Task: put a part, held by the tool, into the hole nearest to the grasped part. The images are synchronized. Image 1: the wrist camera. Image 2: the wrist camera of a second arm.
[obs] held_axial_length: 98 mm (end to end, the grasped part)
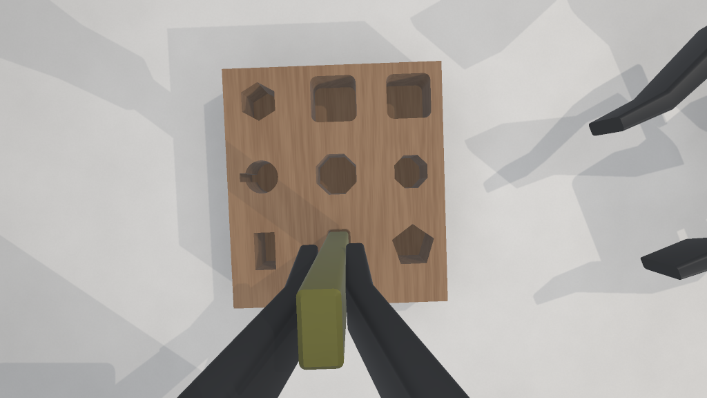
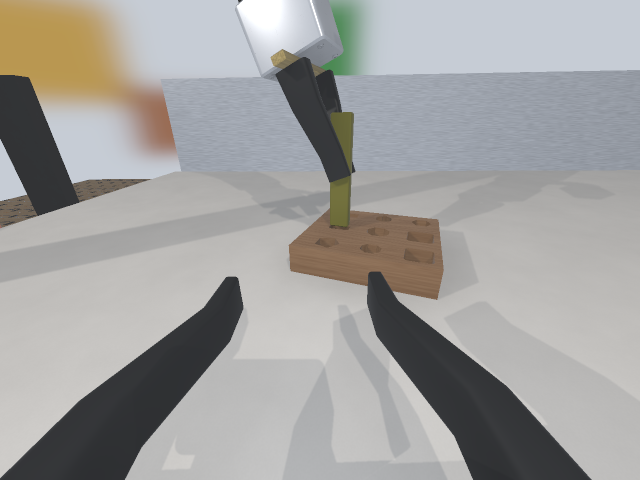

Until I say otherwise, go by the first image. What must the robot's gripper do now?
It's lined up and straight, so push it straight in.
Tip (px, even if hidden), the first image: x=338, y=249
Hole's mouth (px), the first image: x=339, y=248
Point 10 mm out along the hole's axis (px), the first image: x=338, y=252
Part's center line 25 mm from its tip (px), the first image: x=336, y=260
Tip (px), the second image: x=339, y=225
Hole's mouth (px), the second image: x=339, y=226
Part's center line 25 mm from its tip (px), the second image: x=340, y=199
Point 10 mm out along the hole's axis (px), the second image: x=339, y=217
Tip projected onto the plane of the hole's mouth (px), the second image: x=339, y=226
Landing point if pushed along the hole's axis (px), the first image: x=339, y=248
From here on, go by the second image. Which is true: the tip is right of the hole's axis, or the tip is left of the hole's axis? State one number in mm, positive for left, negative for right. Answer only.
0
